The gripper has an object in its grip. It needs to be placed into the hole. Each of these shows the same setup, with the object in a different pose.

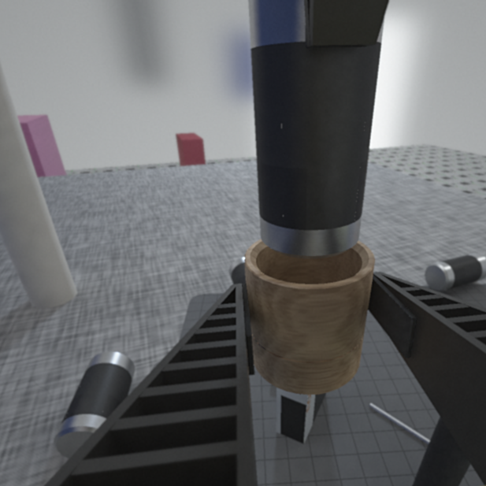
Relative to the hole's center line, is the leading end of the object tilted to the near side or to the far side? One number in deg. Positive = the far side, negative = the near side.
0
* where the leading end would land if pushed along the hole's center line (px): (308, 253)

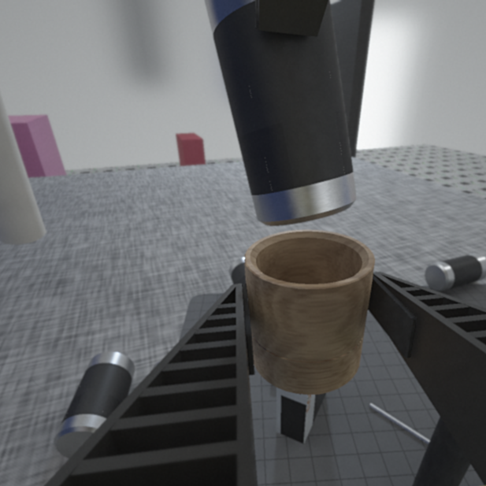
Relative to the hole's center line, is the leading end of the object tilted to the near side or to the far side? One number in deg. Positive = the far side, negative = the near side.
-10
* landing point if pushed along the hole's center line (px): (305, 251)

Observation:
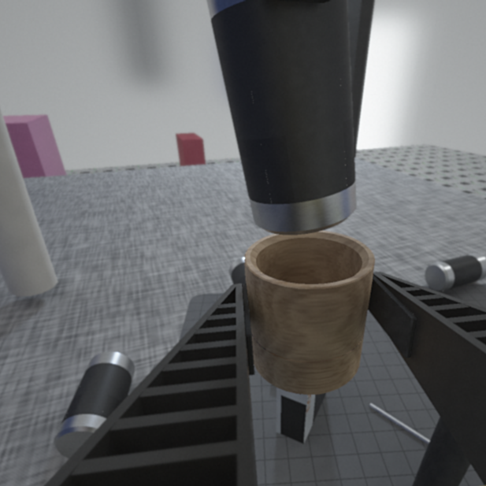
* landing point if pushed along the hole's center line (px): (303, 255)

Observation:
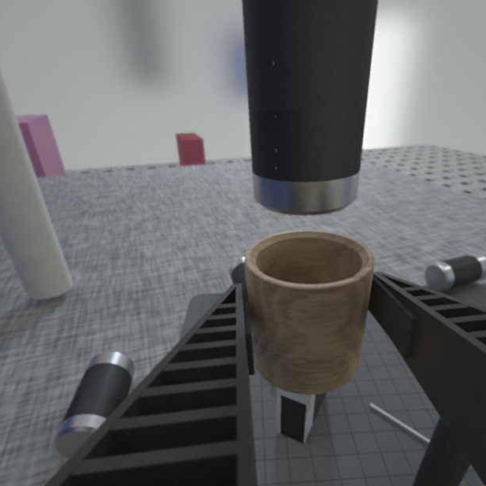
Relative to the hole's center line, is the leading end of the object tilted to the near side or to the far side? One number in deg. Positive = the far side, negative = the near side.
0
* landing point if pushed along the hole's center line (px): (303, 251)

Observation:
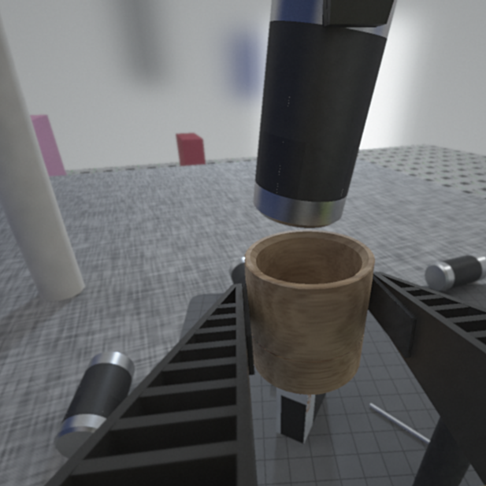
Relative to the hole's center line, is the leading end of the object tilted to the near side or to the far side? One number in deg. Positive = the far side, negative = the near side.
2
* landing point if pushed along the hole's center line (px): (296, 237)

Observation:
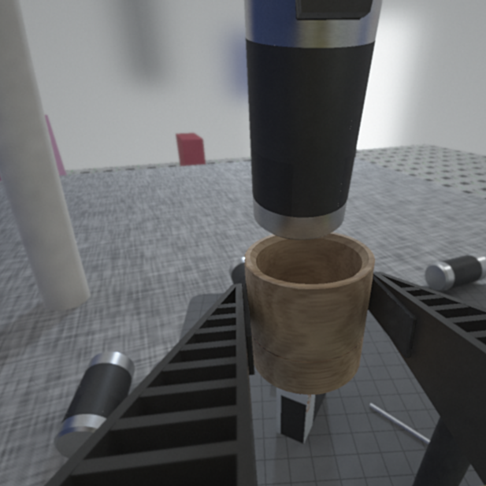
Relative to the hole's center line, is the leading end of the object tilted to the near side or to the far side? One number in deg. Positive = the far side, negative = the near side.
12
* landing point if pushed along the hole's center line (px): (298, 239)

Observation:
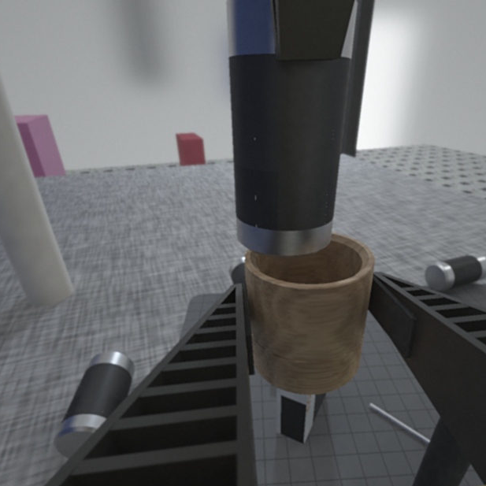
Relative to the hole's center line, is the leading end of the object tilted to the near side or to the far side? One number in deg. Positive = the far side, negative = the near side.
-1
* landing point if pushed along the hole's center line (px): (283, 249)
